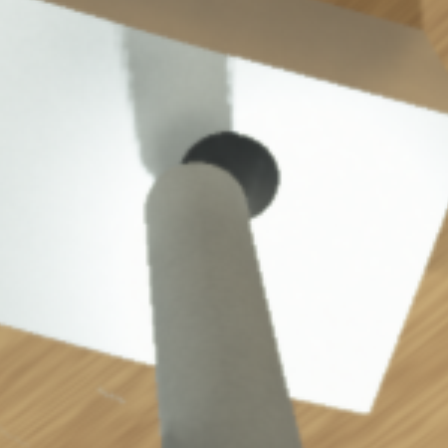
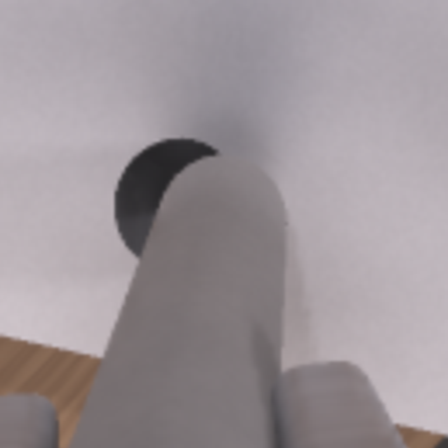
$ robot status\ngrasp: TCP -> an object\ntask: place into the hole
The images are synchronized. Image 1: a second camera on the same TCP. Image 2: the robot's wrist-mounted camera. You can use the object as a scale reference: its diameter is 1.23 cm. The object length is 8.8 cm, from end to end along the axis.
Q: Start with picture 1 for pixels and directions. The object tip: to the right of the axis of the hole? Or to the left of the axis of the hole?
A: Left

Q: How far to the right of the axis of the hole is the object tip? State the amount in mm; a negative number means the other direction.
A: -4.4

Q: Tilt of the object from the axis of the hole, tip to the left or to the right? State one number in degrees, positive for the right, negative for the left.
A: -3

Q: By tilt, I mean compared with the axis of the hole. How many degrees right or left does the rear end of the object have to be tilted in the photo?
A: 3° left.

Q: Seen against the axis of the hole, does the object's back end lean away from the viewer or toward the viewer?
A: Away
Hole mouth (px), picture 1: x=229, y=179
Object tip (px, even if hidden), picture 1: x=194, y=203
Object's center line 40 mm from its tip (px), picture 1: x=222, y=394
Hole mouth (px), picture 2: x=178, y=205
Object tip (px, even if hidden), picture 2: x=223, y=219
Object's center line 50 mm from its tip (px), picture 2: x=187, y=393
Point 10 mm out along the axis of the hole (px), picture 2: x=176, y=235
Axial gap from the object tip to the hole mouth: 7.0 mm
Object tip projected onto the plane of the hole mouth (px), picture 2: x=222, y=199
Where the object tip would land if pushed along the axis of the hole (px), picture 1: x=193, y=180

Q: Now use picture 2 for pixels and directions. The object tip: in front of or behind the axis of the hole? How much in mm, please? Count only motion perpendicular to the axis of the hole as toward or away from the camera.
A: In front, 0.5 mm

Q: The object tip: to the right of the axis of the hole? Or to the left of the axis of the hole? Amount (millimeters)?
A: Right, 4.4 mm

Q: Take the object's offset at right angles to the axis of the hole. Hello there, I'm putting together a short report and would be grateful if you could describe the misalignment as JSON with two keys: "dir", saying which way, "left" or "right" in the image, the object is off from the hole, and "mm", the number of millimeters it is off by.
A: {"dir": "right", "mm": 4.4}
